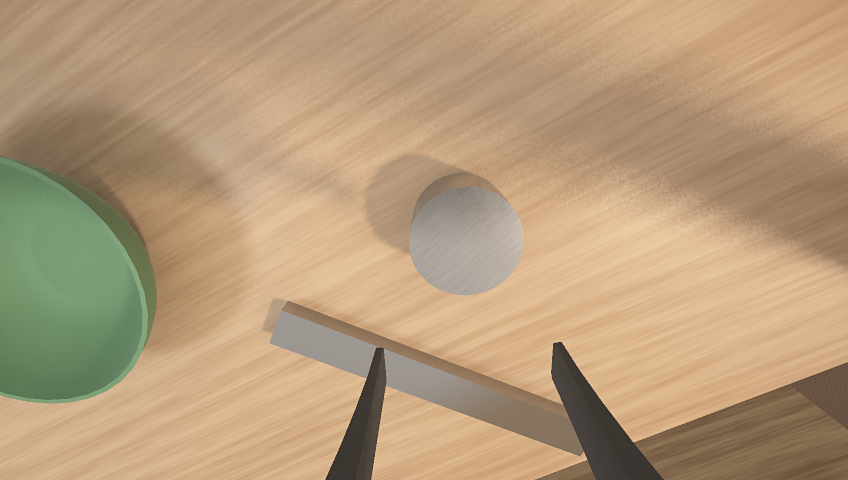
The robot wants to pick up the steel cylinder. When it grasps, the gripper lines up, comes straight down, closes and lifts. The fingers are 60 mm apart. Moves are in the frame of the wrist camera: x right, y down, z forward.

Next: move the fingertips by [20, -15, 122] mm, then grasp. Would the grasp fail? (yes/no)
yes
